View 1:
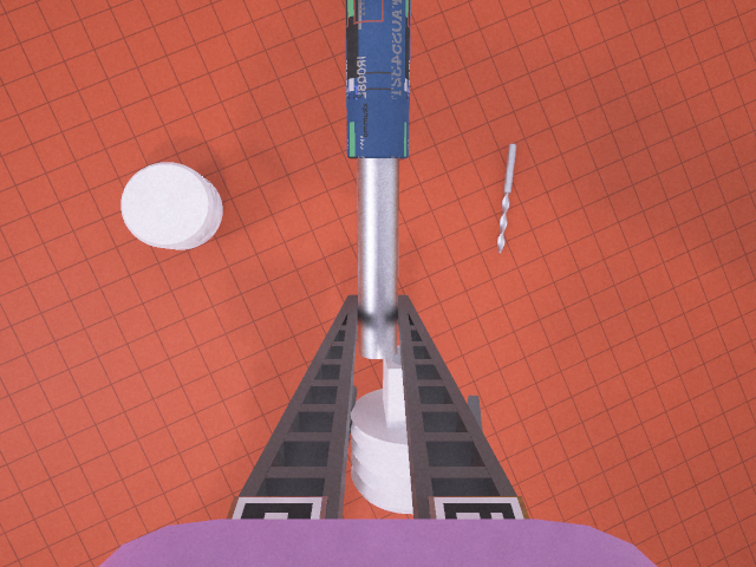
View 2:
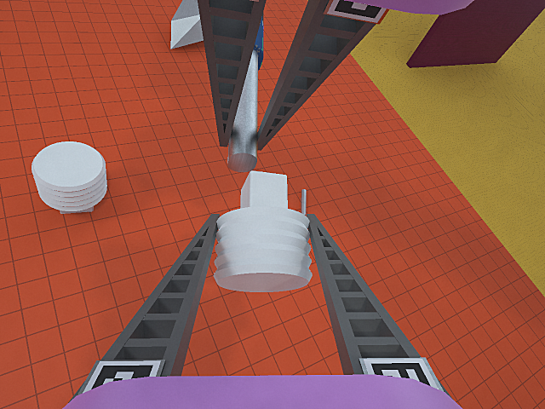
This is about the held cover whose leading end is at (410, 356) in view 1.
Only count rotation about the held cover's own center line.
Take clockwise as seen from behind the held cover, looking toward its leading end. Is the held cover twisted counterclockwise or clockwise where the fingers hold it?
clockwise
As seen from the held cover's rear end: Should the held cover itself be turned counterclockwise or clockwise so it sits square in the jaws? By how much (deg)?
15° counterclockwise
